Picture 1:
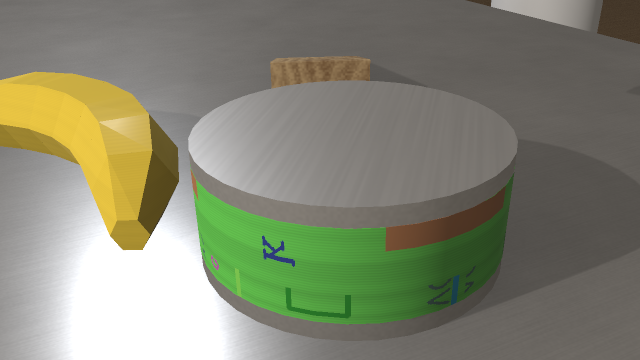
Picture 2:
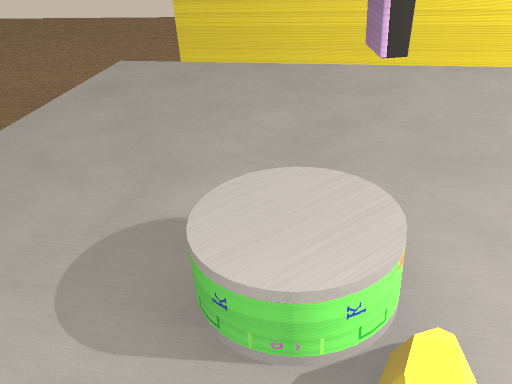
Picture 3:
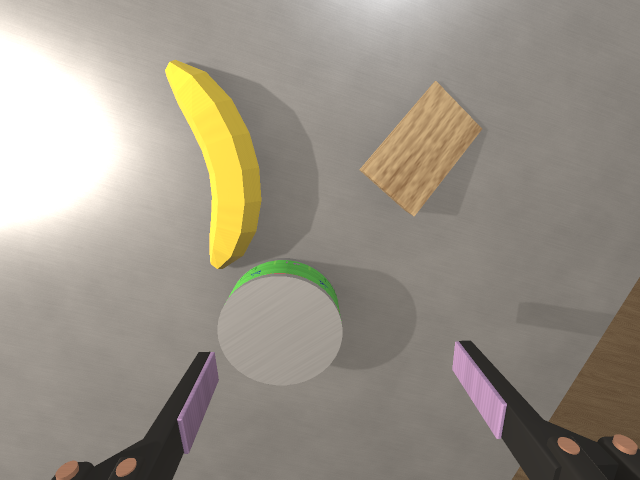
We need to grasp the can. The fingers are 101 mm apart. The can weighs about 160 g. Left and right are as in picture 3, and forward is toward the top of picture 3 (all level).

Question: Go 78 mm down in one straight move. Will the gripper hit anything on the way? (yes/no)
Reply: yes
